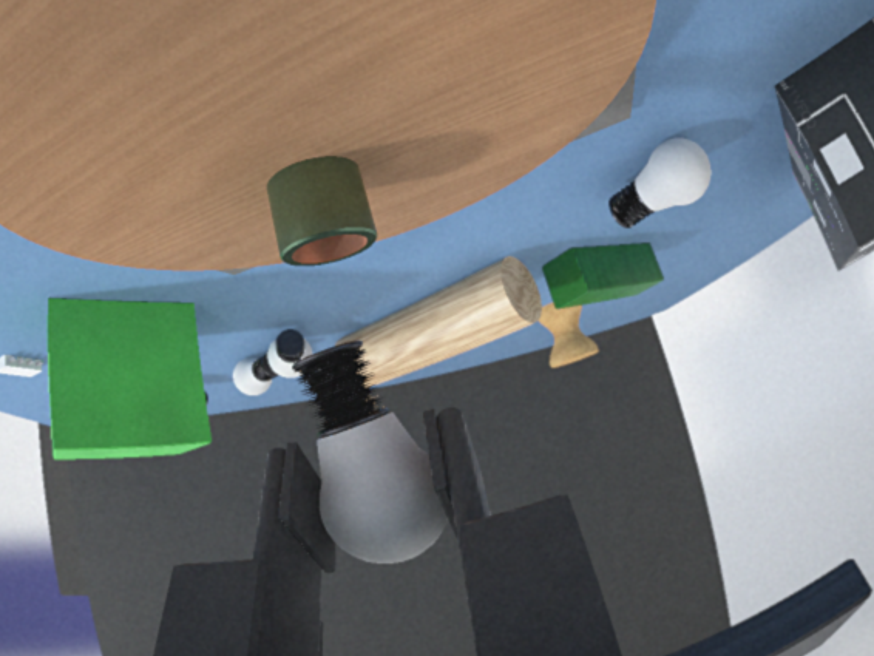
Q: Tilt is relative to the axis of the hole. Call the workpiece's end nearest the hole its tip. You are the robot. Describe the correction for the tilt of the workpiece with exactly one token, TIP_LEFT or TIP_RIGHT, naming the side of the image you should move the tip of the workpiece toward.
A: TIP_RIGHT
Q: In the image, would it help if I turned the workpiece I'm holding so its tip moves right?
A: Yes
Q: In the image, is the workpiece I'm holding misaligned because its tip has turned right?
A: No
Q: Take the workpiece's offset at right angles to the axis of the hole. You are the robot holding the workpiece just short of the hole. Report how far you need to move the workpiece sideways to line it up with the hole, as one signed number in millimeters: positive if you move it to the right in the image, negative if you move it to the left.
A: +5 mm
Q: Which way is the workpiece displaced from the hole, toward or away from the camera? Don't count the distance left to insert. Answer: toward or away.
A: toward
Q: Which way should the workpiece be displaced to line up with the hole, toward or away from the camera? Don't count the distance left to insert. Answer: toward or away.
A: away
